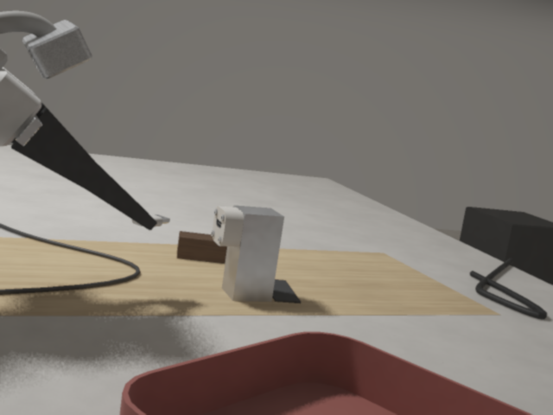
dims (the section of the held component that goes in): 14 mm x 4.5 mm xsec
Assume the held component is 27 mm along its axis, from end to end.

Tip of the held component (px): (163, 219)
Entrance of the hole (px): (218, 223)
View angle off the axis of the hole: 73°
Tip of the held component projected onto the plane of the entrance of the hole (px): (218, 222)
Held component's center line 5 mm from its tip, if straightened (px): (157, 218)
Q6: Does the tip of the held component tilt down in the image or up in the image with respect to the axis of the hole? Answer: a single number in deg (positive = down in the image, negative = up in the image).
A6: -6
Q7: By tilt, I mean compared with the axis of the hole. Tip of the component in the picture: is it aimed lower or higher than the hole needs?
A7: higher
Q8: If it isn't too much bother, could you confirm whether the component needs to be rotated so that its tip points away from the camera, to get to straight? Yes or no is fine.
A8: No
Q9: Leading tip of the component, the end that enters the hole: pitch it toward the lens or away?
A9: Toward the lens
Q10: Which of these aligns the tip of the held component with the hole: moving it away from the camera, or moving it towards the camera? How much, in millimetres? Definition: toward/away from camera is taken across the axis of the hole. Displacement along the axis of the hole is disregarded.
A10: Unclear from this view: probably between 8.0 mm towards and 4.0 mm away. A closer look or another angle would help.
